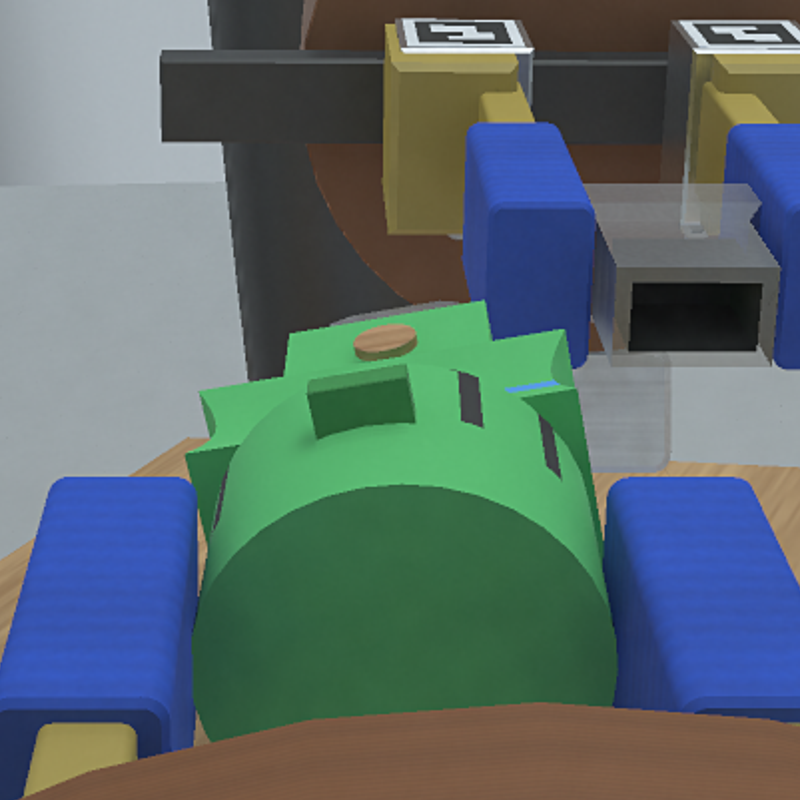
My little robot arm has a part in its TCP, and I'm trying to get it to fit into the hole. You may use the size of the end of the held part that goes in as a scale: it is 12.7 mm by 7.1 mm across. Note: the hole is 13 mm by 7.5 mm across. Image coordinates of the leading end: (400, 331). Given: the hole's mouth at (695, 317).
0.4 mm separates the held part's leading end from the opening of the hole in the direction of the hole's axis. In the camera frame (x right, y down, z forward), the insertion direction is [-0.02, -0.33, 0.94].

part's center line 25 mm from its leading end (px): (401, 443)
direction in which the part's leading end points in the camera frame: [0.03, -0.34, 0.94]
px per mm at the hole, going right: 10.1
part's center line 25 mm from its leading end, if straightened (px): (413, 439)
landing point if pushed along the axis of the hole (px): (400, 329)

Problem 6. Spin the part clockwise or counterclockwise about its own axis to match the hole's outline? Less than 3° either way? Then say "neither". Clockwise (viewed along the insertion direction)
clockwise

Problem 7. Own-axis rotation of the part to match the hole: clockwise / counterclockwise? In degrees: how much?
12° clockwise

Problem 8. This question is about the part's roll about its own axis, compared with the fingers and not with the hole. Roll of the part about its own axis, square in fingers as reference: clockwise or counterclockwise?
counterclockwise

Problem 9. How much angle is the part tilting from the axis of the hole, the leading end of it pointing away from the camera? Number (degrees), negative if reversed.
0

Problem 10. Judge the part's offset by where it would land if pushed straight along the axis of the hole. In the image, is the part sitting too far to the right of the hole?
No

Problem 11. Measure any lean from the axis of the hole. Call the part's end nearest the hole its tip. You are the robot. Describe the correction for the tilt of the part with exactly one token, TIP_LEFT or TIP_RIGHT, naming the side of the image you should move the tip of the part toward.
TIP_LEFT

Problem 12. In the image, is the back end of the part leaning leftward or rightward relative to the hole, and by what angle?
Leftward, 3°
